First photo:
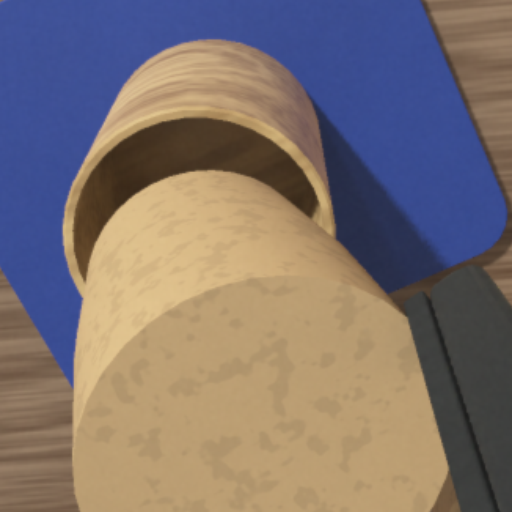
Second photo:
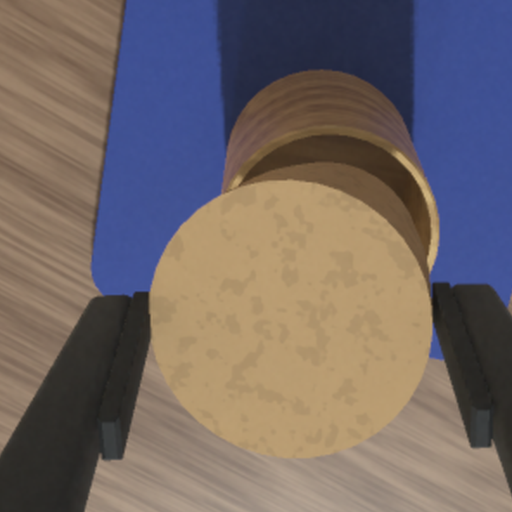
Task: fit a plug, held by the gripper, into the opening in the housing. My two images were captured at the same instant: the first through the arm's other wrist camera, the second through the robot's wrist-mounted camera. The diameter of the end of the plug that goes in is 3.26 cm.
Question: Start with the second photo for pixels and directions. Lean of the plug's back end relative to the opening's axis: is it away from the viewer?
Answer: No
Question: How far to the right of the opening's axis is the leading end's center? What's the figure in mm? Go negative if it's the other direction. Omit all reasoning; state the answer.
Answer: -0.7
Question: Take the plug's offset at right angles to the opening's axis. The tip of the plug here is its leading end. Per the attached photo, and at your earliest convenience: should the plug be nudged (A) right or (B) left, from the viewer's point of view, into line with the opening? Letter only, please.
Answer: A
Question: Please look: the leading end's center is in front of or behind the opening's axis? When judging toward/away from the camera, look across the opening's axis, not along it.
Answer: In front
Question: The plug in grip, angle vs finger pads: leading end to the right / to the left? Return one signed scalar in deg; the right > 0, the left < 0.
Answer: 9
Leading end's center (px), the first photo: [204, 281]
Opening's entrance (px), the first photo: [199, 240]
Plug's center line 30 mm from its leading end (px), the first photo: [251, 405]
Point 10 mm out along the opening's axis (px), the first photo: [194, 269]
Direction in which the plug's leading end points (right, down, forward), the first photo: [-0.20, -0.35, 0.92]
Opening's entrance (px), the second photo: [328, 236]
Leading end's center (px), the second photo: [326, 256]
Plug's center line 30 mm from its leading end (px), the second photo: [298, 305]
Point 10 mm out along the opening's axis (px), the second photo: [330, 257]
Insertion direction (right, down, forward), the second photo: [-0.02, -0.40, 0.92]
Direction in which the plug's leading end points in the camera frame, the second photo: [0.14, -0.28, 0.95]
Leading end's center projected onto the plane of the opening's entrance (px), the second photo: [323, 229]
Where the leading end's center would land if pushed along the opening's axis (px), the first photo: [209, 243]
